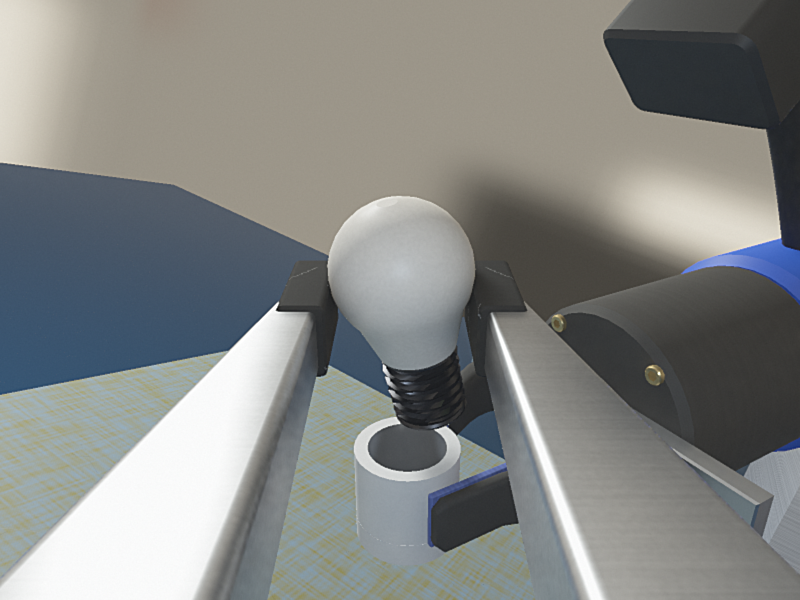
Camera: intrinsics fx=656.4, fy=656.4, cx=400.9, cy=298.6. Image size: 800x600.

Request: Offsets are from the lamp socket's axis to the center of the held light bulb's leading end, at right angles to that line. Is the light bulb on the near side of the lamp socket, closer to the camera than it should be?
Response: No

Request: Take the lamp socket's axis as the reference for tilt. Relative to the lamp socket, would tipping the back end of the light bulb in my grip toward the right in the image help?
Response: Yes

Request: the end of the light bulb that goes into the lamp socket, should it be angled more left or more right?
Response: left

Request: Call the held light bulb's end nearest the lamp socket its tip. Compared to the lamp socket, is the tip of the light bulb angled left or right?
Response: Right.

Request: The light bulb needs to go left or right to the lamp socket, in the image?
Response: Left

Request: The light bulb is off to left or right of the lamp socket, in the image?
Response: Right

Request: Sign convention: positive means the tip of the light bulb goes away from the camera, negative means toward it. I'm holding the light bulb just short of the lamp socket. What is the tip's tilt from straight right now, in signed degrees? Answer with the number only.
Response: 6

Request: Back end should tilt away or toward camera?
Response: away

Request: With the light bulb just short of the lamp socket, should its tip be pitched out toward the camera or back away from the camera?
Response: Out toward the camera
